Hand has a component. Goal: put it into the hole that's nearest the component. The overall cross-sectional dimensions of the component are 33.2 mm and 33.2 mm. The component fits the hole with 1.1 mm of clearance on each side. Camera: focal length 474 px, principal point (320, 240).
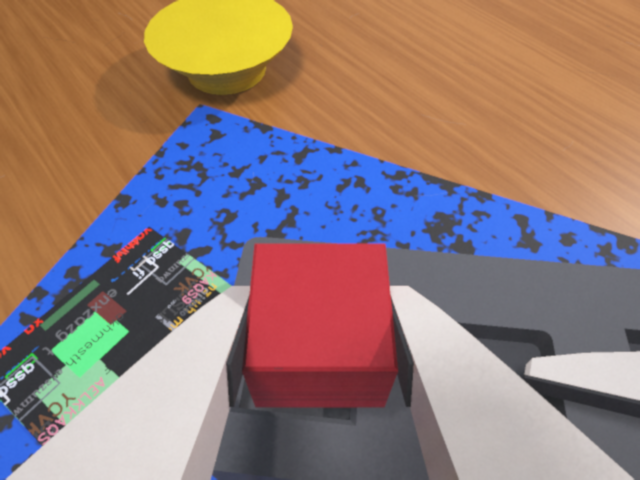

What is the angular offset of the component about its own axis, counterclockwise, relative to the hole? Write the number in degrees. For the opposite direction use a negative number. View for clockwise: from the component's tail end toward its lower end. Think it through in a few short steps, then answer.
Across its lower end, its midline runs from (263, 347) to (376, 347)
Matched to the hole, that would run from (264, 342) to (376, 353)
So it's rolled about 6° counterclockwise
=> 6

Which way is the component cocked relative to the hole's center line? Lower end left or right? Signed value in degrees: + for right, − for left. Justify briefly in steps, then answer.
Lower end at (319, 347)
20 mm back along its center line: (320, 315)
If it were straight, that would be at (319, 316)
The difference has a component of 0.7 px right
At about 4.09 px/mm, that's 0.7 / 4.09 = 0.2 mm
Its tail end leans asin(0.2 / 20) = 1° that way, so its lower end points left
=> -1

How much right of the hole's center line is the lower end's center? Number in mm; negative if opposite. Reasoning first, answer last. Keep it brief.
Lower end at (319, 347), hole at (300, 358)
Gap along the axis ≈ 26.7 mm
Pushed straight in, it lands at (320, 379)
Its miss has a component of 18.2 px right
Scale that way ≈ 3.03 px/mm
Offset = 18.2 / 3.03 = 6.0 mm
=> 6.0

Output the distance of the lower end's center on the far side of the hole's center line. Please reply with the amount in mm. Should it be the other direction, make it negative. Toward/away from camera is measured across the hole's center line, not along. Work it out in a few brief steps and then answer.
Lower end at (319, 347), hole at (300, 358)
Gap along the axis ≈ 26.7 mm
Pushed straight in, it lands at (320, 379)
Its miss has a component of 23.0 px toward the camera
Scale that way ≈ 2.96 px/mm
Offset = 23.0 / 2.96 = 7.8 mm
=> -7.8
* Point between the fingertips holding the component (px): (320, 301)
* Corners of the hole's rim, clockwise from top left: (258, 305), (357, 314), (350, 418), (237, 406)
